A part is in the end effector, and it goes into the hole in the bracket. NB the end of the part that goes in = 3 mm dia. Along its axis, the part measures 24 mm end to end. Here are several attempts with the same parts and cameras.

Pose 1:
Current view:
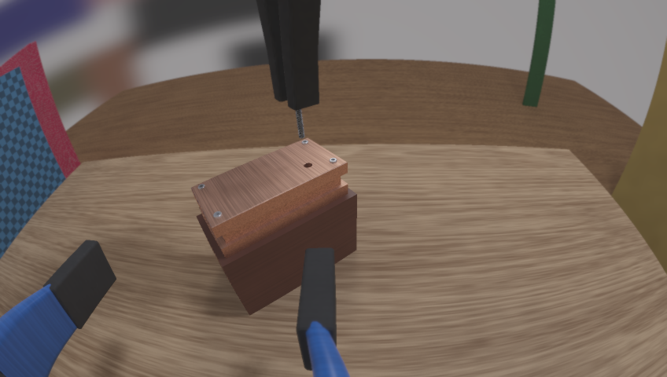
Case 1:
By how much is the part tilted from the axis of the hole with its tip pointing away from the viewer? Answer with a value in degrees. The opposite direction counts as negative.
+8

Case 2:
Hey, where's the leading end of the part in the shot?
[301, 137]

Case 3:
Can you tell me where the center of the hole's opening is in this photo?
[307, 165]

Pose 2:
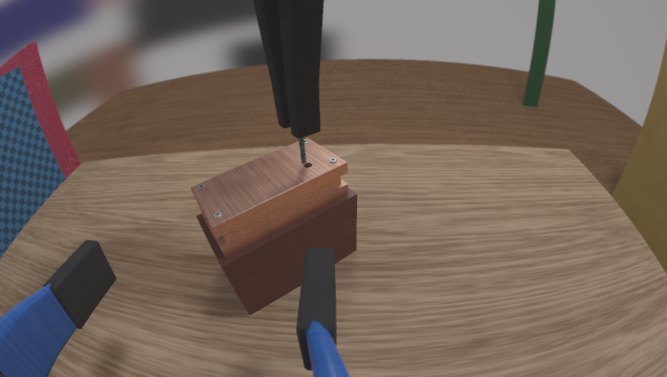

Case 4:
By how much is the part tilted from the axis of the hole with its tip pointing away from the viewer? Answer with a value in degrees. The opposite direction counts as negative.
0

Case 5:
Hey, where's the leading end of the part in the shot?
[304, 162]

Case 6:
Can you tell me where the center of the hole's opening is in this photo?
[307, 165]

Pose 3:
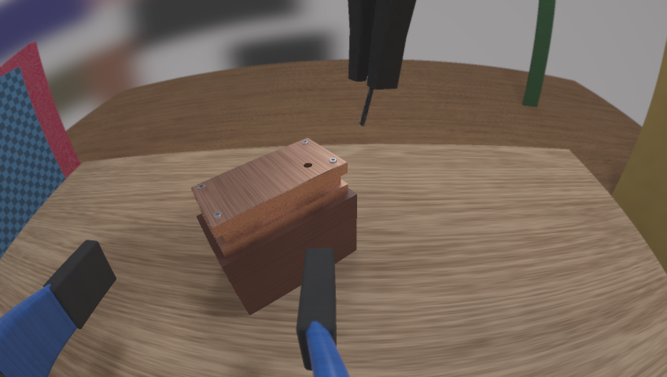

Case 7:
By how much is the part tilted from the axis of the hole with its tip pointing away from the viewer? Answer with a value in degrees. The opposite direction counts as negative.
-13

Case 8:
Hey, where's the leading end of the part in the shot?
[361, 125]

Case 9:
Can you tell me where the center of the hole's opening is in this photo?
[307, 165]

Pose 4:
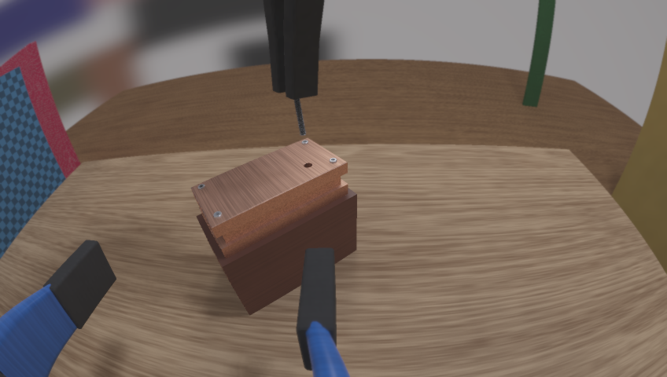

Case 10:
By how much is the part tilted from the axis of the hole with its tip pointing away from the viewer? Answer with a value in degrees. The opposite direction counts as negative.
-8

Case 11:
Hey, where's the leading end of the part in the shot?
[303, 134]

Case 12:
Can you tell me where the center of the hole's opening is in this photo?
[307, 165]

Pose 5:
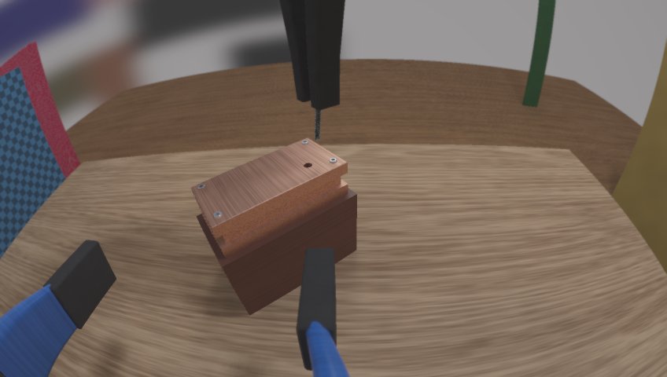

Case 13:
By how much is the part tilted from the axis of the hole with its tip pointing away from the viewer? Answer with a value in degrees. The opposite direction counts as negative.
-4

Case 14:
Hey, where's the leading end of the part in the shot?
[317, 139]

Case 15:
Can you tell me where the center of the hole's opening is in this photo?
[307, 165]

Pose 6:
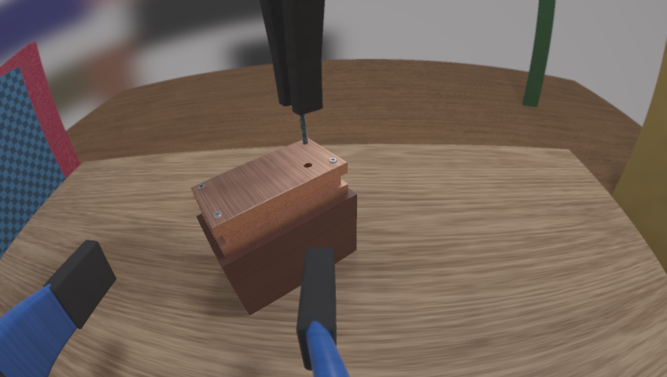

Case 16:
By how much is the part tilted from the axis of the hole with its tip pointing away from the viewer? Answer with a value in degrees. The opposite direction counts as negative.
0

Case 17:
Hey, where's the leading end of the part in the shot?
[305, 143]

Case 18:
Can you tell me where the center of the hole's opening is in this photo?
[307, 165]

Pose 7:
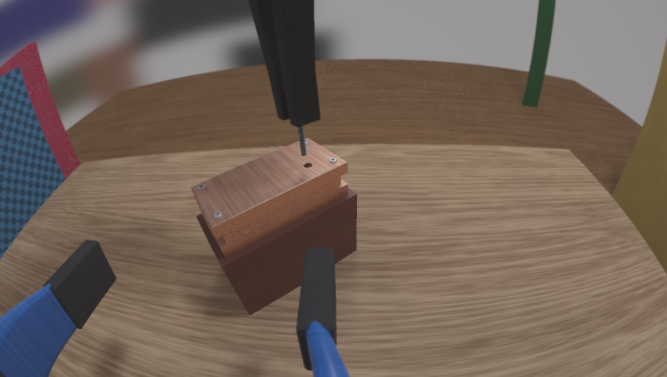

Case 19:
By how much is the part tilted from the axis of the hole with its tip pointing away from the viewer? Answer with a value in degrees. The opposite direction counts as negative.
+1

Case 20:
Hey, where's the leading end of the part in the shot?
[304, 154]

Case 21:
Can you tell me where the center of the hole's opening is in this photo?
[307, 165]

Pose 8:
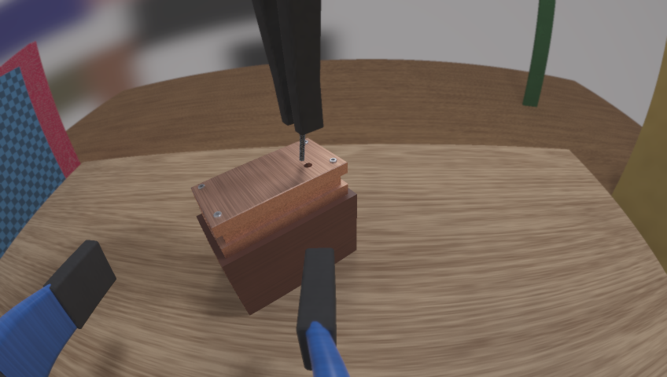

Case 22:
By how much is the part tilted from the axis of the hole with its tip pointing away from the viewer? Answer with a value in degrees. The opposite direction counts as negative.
-2

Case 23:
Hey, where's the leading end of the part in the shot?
[301, 160]

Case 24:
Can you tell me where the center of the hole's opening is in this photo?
[307, 165]
